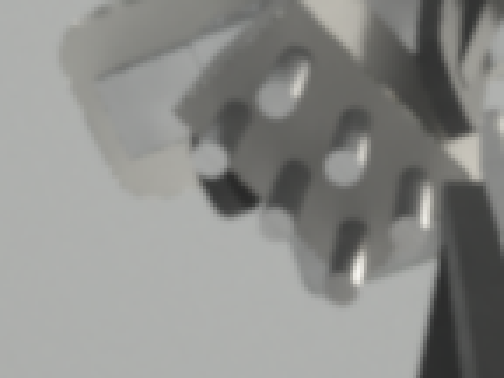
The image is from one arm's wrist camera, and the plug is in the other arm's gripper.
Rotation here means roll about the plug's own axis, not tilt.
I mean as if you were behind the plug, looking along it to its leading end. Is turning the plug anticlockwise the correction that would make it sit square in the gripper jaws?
yes
